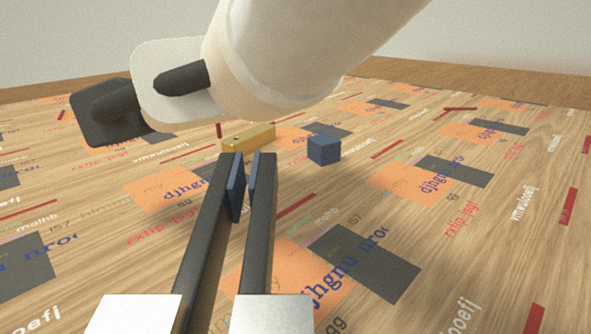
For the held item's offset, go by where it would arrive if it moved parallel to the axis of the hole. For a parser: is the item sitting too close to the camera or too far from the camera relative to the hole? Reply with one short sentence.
It is too close to the camera.
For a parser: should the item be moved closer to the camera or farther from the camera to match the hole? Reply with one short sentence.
It should be moved farther from the camera.
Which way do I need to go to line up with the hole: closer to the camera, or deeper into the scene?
Deeper into the scene.
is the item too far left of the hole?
yes
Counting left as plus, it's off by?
16.1 mm
